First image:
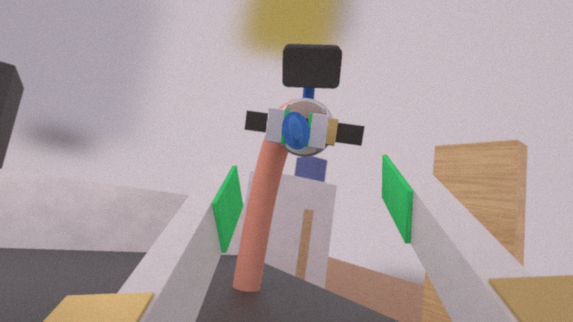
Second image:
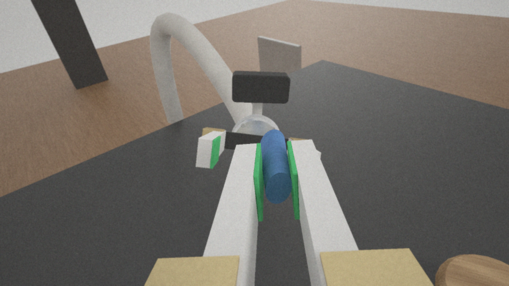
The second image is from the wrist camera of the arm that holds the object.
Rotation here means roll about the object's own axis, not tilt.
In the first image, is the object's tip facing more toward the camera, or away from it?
Toward
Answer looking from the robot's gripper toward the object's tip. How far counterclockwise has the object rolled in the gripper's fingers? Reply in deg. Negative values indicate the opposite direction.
-19
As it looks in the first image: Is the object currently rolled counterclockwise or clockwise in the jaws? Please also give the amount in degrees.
Counterclockwise, 19°
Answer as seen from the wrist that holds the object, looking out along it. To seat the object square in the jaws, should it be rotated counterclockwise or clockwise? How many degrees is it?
Counterclockwise, 19°
